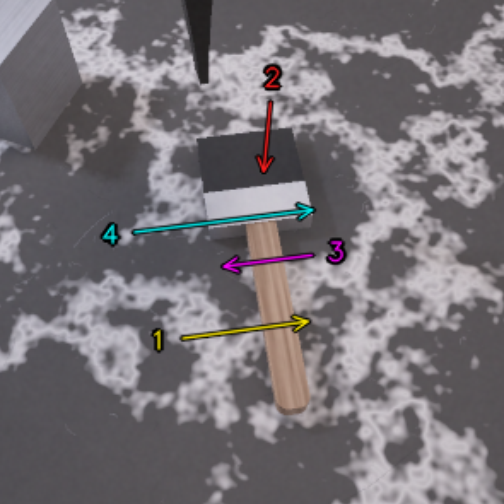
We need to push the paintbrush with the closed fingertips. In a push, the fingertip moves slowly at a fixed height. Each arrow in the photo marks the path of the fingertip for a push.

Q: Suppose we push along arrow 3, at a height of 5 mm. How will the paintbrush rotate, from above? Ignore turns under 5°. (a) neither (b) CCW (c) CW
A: c
